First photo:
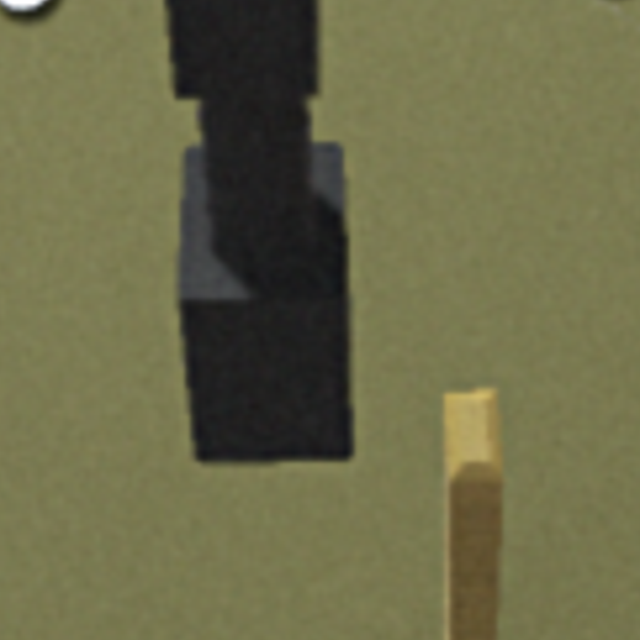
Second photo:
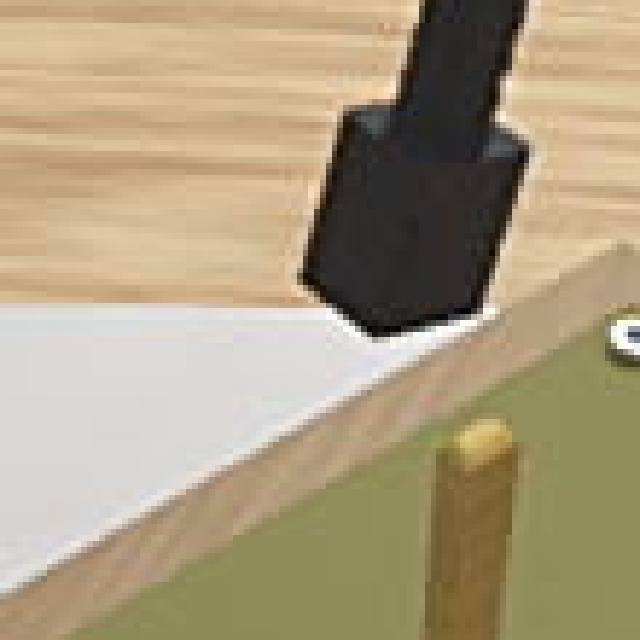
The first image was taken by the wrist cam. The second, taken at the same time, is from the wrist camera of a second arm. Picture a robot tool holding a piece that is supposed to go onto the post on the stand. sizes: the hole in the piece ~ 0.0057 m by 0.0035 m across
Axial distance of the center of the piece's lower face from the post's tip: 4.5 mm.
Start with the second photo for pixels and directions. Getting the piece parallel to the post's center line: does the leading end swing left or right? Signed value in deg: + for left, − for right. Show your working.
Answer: Leading end at (388, 299)
20 mm back along its center line: (461, 50)
If it were straight, that would be at (400, 68)
The difference has a component of 58.8 px right
At about 14.9 px/mm, that's 58.8 / 14.9 = 3.9 mm
Its rear end leans asin(3.9 / 20) = 11° that way, so its leading end points left
So: -11
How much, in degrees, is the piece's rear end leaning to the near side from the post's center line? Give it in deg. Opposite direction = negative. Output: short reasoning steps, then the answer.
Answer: If it were straight, the piece would be seen about 50° from end-on
It's seen about 62° from end-on
Its rear end leans 62 - 50 = 12° to the far side, so its leading end points to the near side
So: -12
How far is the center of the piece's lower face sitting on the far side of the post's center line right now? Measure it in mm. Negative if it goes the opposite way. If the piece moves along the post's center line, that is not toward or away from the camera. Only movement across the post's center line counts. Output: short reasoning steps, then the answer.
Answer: The second photo: leading end at (388, 299), post at (479, 435)
The first photo: leading end at (274, 385), post at (473, 430)
Let g be the gap along the axis, d the offset away from the second photo's camera, and s the offset to the right in the second photo
s ≈ -7.2 mm
In the second photo it looks 9.1 mm out along the axis: 0.73 g + 0.68 d + 0.02 s = 9.1
In the first photo it looks -11.3 mm across the axis (right is positive): -0.76 d + 0.65 s = -11.3
Solving: g = 4.5 mm, d = 8.7 mm
So: 8.7
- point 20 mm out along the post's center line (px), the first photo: (476, 282)
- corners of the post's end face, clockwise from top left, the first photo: (457, 400), (484, 399), (489, 461), (462, 462)
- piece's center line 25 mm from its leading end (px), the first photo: (251, 72)
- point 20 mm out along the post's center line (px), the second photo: (500, 209)
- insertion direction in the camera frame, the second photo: [-0.01, 0.74, 0.67]
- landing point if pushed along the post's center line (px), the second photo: (386, 346)
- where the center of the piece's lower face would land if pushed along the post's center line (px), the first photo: (278, 415)
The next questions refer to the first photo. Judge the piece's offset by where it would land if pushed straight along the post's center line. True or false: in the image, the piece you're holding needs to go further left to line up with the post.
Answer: False
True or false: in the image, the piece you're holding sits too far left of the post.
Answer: True
